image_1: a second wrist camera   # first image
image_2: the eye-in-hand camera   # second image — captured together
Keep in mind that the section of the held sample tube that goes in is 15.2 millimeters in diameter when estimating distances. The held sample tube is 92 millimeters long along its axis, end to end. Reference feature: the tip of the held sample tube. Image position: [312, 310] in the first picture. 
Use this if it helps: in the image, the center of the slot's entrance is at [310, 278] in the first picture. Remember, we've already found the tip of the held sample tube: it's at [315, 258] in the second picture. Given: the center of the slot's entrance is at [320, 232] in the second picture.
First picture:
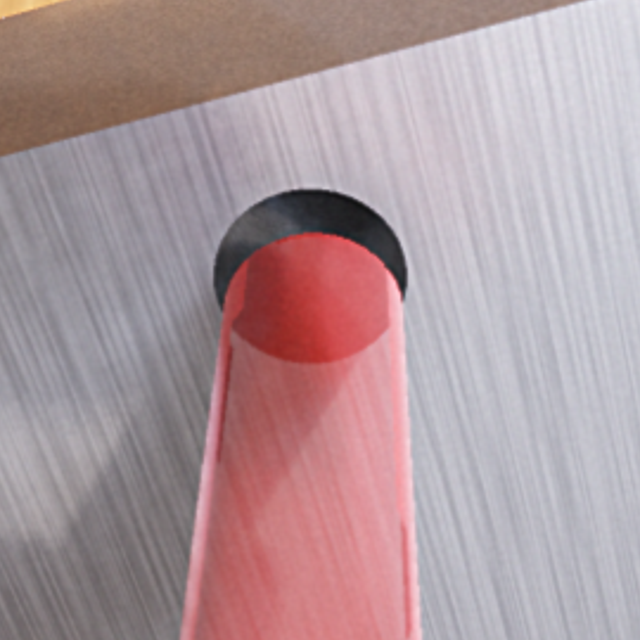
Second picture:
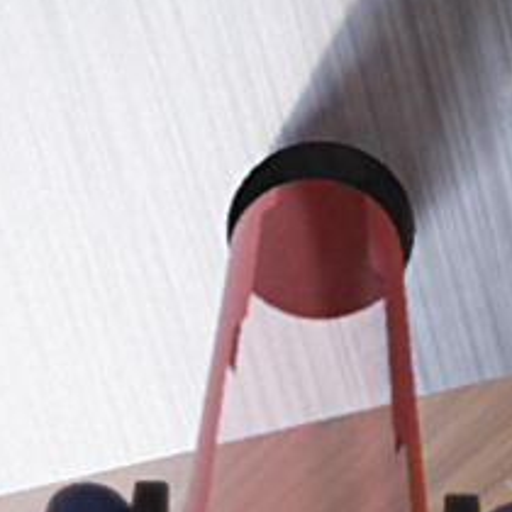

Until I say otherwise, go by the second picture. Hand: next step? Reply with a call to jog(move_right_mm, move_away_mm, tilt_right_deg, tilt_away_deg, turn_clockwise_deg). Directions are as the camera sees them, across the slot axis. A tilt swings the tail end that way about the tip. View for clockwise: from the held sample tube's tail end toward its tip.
jog(0.4, -0.2, 0, 0, 0)
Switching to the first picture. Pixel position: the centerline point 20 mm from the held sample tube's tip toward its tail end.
[308, 431]
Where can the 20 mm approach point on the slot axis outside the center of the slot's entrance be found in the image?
[305, 392]
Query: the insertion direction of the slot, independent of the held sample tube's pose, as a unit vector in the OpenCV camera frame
[0.05, -0.56, 0.83]
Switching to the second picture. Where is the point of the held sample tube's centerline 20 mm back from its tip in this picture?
[311, 346]
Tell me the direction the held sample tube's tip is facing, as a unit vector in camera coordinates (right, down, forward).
[0.05, -0.34, 0.94]
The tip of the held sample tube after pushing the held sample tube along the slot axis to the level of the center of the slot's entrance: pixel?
[316, 234]
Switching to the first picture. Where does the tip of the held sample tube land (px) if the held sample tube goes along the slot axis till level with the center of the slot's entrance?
[314, 276]
